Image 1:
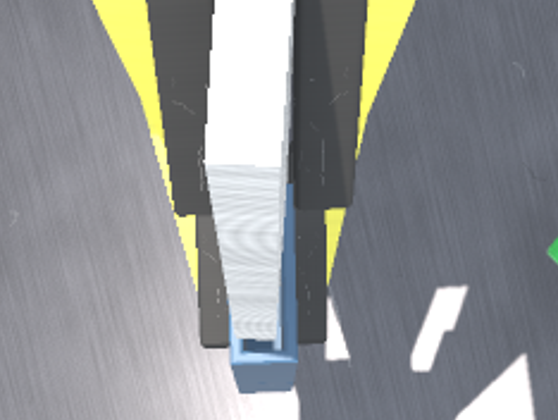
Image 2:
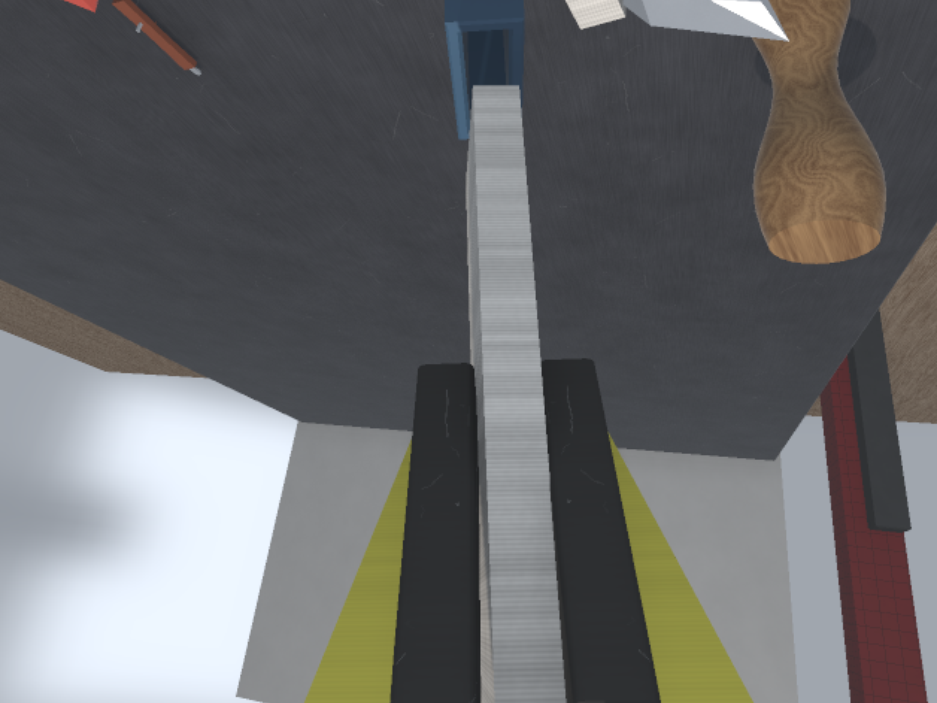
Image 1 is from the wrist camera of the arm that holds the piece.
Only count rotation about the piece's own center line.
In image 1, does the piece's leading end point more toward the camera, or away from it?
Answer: away
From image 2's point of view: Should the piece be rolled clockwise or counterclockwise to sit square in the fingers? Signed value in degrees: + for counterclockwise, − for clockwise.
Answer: +6
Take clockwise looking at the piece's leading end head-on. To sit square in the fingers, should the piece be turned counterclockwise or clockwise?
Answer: clockwise
